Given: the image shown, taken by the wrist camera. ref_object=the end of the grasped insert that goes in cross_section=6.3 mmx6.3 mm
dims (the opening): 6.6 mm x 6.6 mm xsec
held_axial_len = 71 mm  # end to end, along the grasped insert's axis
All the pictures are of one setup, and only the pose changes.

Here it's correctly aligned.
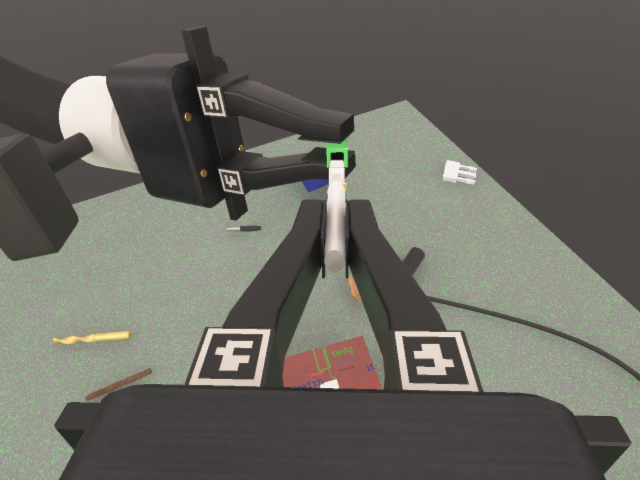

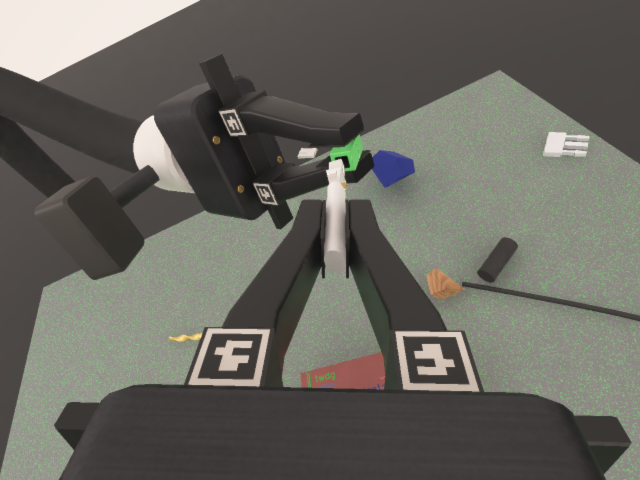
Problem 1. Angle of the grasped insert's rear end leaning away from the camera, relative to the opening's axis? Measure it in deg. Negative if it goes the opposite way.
-7
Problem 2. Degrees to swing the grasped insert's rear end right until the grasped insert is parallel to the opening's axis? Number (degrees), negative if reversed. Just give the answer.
-10
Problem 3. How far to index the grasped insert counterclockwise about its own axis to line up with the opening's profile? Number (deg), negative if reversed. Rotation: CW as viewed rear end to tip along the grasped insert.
-2
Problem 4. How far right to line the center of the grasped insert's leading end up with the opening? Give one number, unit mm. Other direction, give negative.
1.7
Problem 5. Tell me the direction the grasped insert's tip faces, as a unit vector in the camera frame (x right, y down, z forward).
[0.05, -0.60, 0.80]

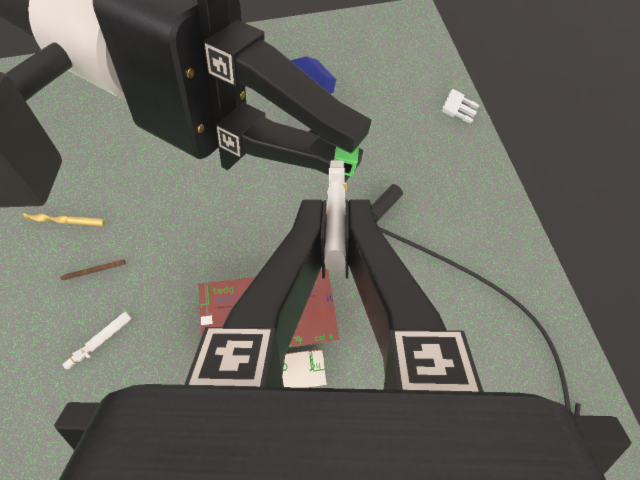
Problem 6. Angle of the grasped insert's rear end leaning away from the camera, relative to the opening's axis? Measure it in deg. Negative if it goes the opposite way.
-20
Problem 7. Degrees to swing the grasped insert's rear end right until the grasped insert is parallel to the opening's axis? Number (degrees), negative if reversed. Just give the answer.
-3
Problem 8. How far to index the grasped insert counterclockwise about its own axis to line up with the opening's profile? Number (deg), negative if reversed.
-13
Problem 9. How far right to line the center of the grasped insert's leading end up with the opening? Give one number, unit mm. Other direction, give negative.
3.8
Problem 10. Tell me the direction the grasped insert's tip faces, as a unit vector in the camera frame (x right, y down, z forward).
[0.05, -0.60, 0.80]

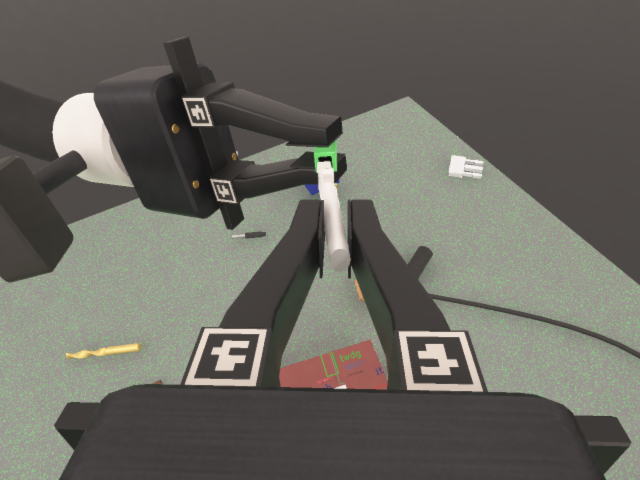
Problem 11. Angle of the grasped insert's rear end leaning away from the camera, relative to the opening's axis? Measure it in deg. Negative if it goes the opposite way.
-1
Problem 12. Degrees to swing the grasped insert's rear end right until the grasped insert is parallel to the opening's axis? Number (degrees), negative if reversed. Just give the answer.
-6
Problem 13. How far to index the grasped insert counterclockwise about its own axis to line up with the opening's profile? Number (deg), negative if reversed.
3
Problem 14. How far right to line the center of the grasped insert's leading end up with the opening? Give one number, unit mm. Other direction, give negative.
0.5
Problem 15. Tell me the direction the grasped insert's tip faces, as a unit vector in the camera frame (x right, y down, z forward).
[-0.06, -0.58, 0.81]

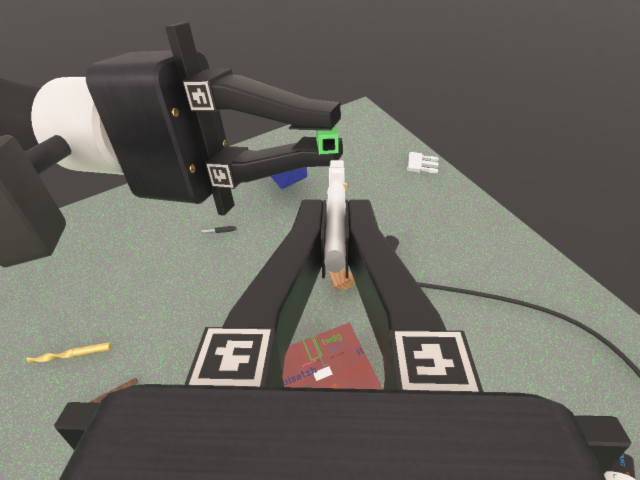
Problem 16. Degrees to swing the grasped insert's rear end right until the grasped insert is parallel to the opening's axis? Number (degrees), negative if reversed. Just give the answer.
7
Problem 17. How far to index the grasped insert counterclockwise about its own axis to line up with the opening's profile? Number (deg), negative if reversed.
0
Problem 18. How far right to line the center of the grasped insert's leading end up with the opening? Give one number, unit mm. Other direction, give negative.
-1.3
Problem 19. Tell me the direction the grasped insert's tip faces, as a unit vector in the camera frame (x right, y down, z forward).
[0.05, -0.60, 0.80]

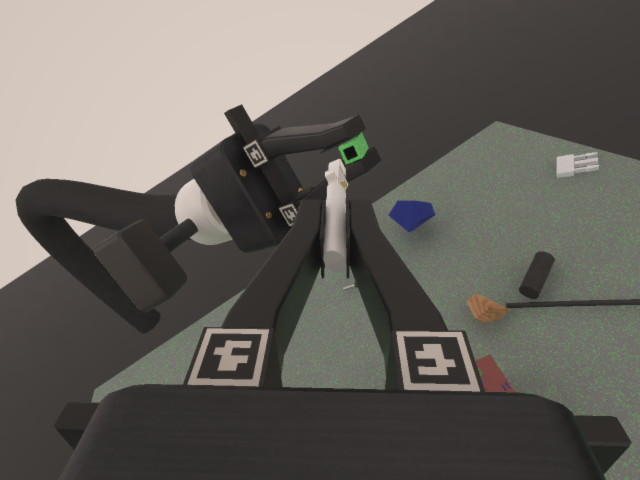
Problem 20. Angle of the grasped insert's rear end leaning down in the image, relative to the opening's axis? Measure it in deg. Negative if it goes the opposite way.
10
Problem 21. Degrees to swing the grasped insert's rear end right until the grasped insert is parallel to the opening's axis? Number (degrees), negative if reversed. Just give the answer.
-11
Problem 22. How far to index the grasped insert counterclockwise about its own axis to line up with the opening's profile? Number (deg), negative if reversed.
1
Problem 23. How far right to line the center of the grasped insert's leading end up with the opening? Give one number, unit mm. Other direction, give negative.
1.1
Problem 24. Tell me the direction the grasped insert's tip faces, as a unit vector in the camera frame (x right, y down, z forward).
[0.05, -0.60, 0.80]

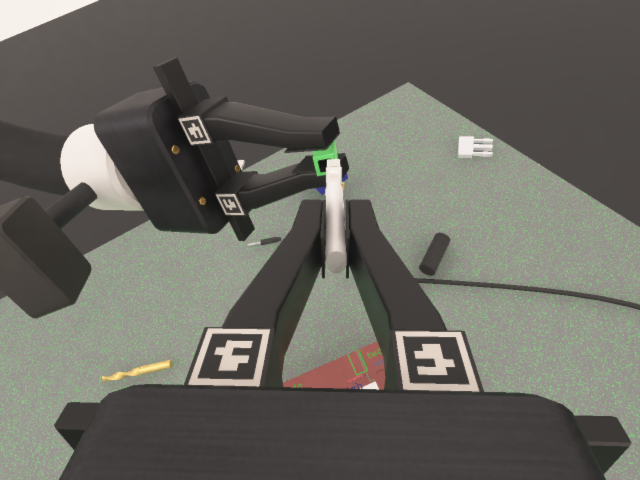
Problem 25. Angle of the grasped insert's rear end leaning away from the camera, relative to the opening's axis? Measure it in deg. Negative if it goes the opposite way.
0
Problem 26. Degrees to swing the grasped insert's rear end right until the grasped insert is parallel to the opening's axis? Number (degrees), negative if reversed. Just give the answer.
0
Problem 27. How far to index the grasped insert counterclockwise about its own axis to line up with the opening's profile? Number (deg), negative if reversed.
10
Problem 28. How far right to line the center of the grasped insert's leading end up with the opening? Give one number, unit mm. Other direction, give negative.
-3.8
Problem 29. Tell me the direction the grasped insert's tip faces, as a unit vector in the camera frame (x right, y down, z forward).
[0.02, -0.61, 0.79]

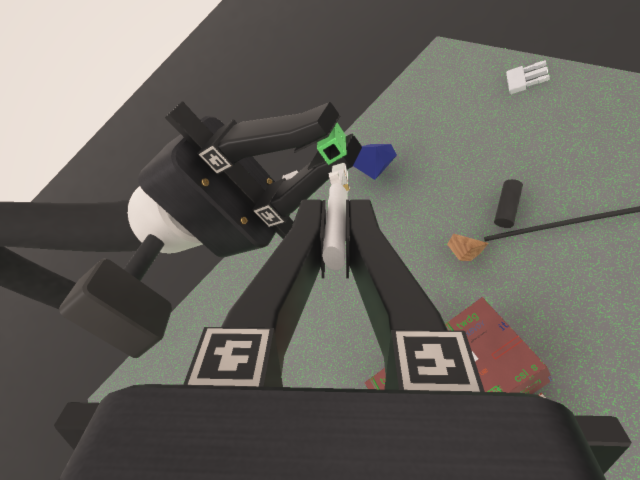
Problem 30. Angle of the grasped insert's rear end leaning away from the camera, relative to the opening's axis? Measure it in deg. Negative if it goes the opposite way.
-4
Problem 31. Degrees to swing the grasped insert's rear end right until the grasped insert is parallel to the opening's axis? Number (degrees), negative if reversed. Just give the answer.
3
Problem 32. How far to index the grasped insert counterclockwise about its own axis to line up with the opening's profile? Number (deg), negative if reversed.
14
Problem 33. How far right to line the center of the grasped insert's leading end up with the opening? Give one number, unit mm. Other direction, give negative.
-3.9
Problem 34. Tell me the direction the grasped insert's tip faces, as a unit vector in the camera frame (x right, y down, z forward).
[0.08, -0.56, 0.83]
